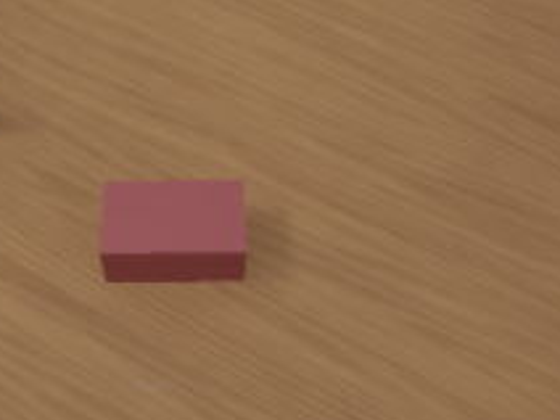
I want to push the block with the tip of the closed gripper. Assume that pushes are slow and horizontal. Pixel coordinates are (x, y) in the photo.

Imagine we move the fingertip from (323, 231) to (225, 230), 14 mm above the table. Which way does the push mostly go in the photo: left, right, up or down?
left

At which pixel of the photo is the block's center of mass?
(174, 231)

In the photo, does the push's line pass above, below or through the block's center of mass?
Through it

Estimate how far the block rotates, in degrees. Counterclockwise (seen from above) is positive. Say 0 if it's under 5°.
0
